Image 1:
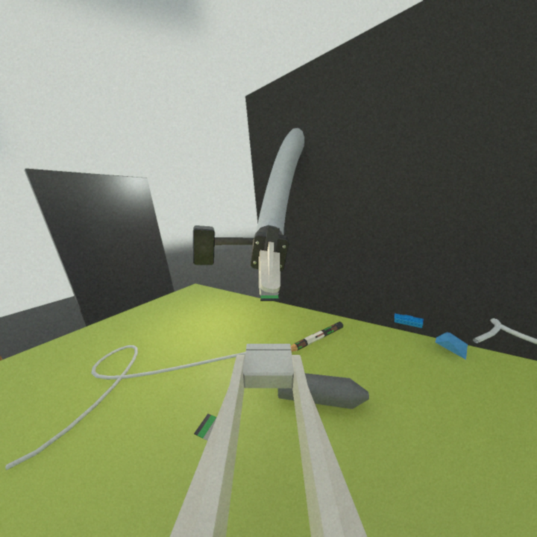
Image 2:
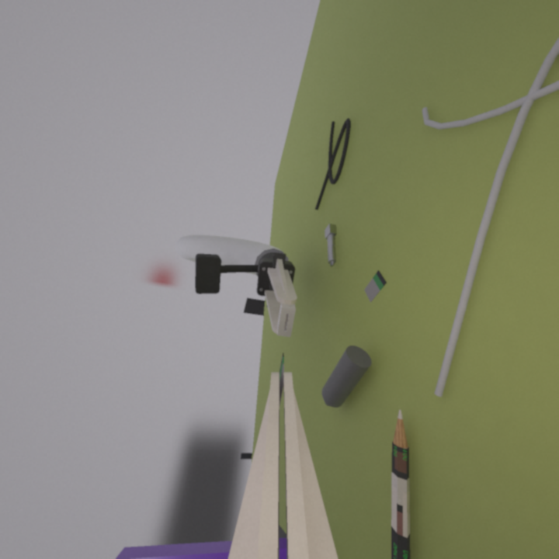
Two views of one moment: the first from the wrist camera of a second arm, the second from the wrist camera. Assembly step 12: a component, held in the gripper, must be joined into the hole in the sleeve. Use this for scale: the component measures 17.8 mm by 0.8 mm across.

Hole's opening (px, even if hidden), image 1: (268, 350)
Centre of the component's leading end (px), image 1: (269, 300)
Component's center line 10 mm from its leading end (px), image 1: (269, 295)
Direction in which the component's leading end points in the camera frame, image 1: [0.00, 0.40, -0.92]
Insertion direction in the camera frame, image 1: [0.00, 0.40, -0.92]
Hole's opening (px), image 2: (286, 322)
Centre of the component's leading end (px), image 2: (281, 363)
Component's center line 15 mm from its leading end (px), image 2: (281, 379)
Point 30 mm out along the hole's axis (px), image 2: (287, 340)
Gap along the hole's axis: 57.3 mm
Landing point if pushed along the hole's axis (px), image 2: (281, 323)
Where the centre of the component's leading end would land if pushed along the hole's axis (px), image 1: (269, 345)
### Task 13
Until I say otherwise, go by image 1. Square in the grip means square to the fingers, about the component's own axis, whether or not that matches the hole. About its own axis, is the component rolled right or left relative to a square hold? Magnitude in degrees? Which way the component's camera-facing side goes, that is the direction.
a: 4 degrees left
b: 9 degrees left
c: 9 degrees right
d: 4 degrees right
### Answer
b
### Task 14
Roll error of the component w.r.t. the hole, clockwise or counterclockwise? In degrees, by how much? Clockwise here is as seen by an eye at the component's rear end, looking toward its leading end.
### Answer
0 degrees
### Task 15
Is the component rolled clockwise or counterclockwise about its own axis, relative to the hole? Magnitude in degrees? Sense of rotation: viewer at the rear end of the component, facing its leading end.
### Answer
0 degrees
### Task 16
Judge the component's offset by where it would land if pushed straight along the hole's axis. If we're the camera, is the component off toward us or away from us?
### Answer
toward us
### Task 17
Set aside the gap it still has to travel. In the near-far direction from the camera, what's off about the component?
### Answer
It's too near the camera.
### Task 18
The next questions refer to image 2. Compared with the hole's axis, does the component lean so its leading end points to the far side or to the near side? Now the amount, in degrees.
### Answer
0 degrees
